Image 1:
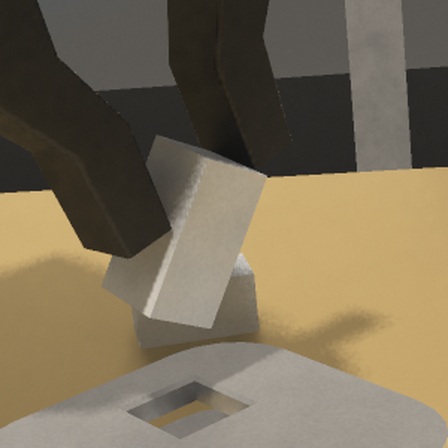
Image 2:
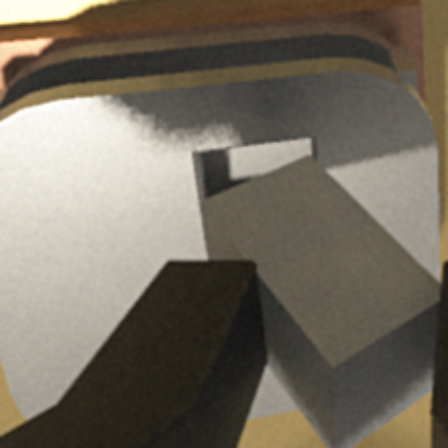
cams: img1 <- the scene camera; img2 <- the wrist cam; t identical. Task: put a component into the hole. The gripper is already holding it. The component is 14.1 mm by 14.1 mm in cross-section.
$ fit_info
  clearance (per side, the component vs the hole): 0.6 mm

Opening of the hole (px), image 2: [260, 194]
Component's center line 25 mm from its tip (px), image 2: [379, 359]
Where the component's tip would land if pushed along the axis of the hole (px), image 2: [258, 153]
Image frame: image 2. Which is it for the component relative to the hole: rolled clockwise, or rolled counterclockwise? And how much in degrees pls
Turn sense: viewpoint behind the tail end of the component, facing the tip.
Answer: 0°
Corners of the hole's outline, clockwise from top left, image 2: [197, 155], [311, 140], [318, 229], [210, 246]
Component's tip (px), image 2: [260, 221]
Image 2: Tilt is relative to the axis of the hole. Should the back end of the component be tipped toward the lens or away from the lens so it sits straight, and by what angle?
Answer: Toward the lens, 7°
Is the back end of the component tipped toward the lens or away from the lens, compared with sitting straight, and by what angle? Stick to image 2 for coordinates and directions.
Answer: Away from the lens, 7°
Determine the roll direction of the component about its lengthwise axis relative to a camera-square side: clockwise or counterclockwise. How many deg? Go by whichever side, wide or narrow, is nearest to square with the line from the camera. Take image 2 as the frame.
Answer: Clockwise, 24°
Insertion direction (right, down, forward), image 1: [0.10, 0.97, 0.22]
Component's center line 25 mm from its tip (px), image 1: [206, 169]
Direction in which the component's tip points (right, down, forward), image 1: [-0.34, 0.94, 0.04]
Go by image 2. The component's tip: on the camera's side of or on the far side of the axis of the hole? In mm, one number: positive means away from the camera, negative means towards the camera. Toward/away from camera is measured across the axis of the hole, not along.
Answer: -7
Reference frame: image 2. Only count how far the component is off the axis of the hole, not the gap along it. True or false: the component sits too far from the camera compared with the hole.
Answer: False
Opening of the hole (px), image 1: [187, 405]
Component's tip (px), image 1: [155, 307]
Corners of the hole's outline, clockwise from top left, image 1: [124, 407], [194, 377], [252, 402], [180, 436]
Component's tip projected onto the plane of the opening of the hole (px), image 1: [165, 392]
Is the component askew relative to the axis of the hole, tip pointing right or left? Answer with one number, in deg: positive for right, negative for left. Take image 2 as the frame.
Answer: -27
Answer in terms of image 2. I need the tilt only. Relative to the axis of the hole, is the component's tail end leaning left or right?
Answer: Right
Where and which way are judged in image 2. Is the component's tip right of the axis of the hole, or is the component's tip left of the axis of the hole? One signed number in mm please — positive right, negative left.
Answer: 0
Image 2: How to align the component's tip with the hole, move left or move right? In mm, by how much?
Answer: 0 mm
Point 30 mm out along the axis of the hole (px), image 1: [169, 236]
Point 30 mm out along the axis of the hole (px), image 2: [265, 349]
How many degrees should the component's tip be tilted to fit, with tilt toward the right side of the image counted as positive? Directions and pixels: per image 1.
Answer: 26°
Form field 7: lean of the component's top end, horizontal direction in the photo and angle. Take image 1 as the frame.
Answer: Right, 26°
